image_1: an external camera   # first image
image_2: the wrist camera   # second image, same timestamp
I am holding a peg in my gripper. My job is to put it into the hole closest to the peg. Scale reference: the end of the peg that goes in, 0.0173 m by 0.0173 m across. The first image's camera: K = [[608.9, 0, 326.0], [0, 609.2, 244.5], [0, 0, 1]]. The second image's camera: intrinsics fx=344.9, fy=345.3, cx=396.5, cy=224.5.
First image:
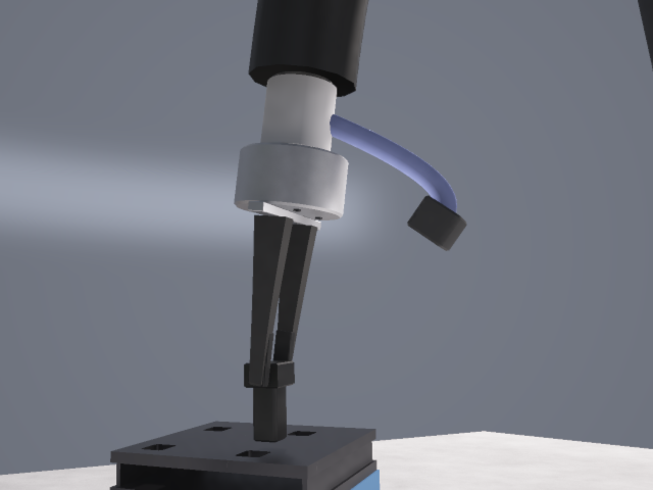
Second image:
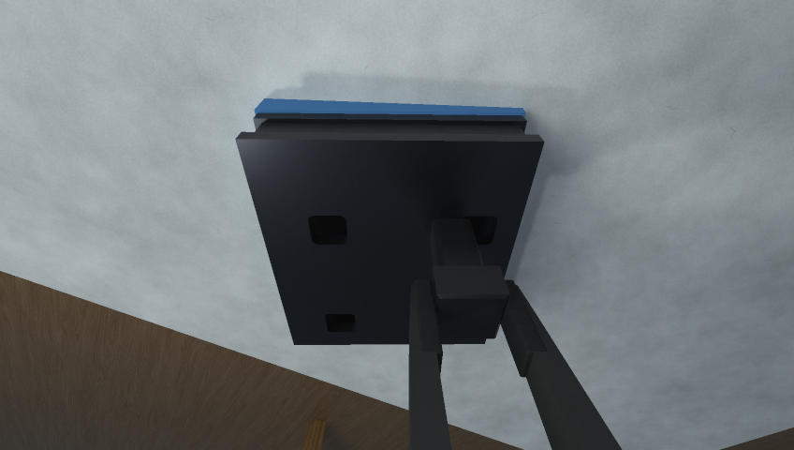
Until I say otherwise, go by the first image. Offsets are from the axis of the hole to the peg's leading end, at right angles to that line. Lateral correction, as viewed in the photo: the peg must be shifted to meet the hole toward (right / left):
Left

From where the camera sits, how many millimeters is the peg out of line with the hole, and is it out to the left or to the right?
10.8 mm, to the right

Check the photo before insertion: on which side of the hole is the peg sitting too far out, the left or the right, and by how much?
The right, 10.8 mm

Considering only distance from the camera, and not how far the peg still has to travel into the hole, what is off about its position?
It is too far from the camera

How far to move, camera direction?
10.9 mm toward the camera.

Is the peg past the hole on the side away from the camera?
Yes
